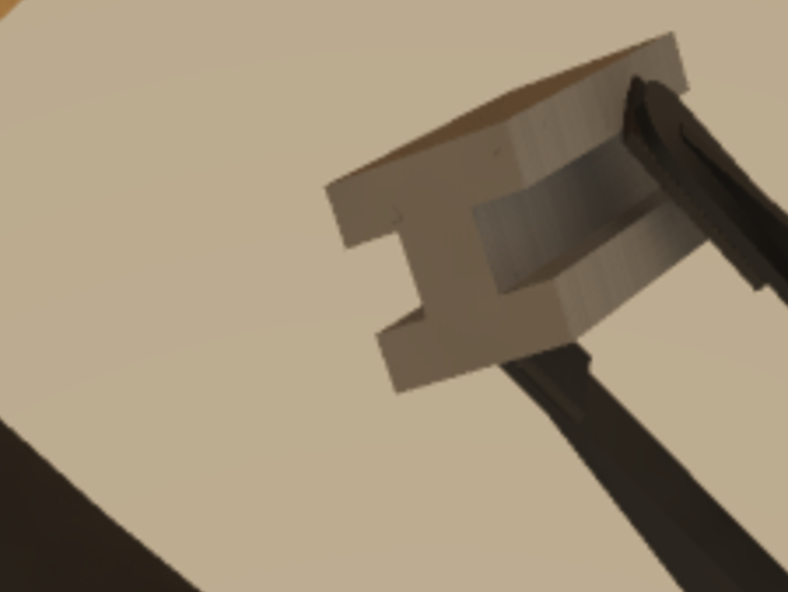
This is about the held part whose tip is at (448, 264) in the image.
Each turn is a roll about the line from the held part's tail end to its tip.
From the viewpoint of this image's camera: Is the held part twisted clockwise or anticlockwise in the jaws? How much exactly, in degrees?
18° clockwise
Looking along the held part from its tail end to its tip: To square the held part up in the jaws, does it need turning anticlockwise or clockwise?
Clockwise
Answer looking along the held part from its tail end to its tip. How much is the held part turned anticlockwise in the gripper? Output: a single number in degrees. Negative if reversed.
18
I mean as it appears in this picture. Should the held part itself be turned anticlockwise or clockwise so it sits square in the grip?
Anticlockwise
